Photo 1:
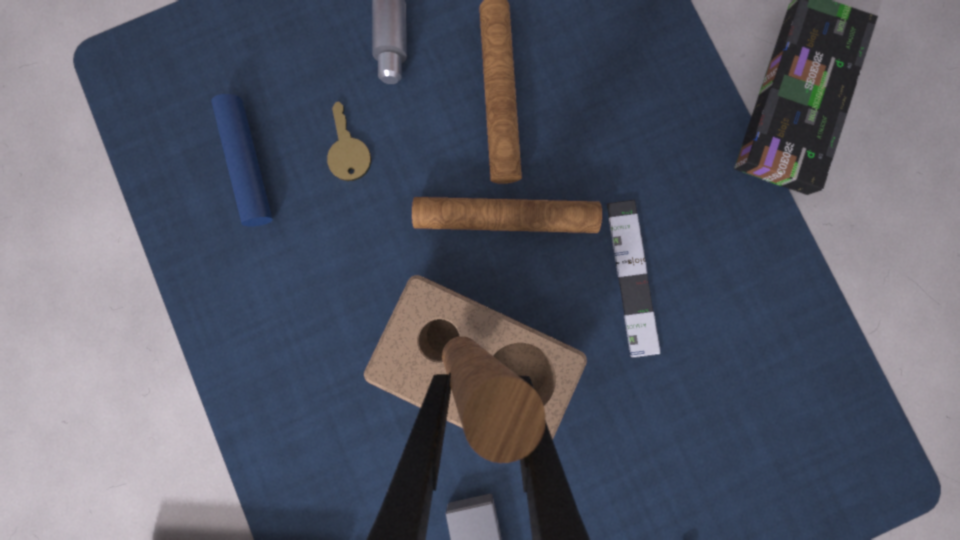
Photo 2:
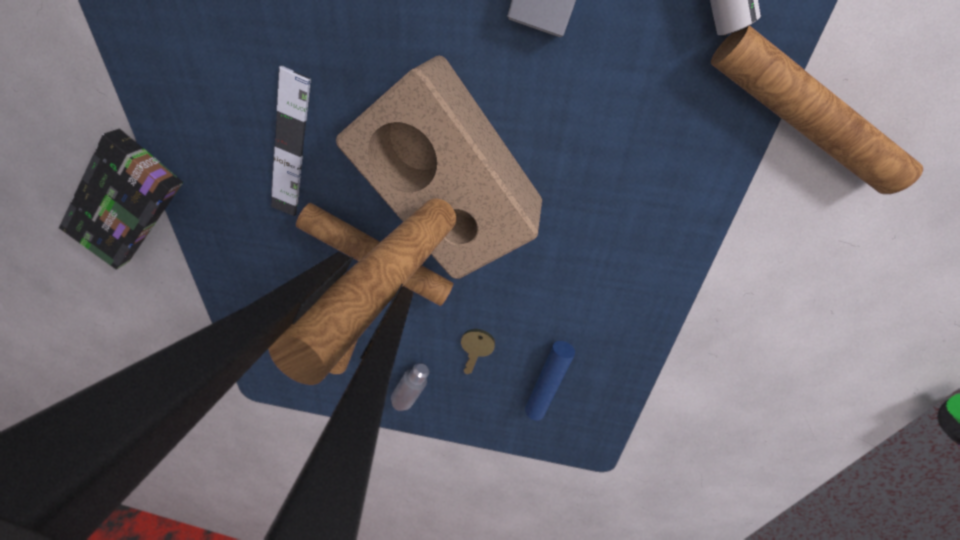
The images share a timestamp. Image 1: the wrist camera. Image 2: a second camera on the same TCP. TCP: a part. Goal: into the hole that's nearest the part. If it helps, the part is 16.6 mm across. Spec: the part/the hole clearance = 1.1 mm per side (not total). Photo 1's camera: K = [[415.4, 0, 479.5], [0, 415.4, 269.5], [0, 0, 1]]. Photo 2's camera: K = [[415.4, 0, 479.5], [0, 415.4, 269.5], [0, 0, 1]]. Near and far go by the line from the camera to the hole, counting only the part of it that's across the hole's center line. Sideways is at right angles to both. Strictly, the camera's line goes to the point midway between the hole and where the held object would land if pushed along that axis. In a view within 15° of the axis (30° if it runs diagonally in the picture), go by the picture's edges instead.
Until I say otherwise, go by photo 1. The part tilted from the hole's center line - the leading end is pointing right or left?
Left

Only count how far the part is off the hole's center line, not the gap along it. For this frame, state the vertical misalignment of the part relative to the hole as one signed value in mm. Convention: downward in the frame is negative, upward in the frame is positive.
-6 mm

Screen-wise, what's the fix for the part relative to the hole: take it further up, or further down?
Take it further up on the screen.
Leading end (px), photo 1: (461, 355)
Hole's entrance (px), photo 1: (439, 340)
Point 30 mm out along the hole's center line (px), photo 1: (430, 346)
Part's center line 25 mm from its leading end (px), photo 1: (467, 364)
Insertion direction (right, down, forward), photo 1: [0.01, 0.08, 1.00]
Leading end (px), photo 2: (438, 216)
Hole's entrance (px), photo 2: (458, 227)
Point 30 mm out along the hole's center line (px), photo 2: (442, 261)
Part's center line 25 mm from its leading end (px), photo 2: (415, 239)
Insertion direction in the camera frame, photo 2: [0.18, -0.56, 0.81]
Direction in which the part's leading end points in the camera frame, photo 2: [0.29, -0.49, 0.82]
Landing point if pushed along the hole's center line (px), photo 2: (443, 207)
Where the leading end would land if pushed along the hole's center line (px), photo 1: (462, 353)

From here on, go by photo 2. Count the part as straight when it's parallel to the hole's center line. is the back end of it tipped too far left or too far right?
left

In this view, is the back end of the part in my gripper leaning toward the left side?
Yes
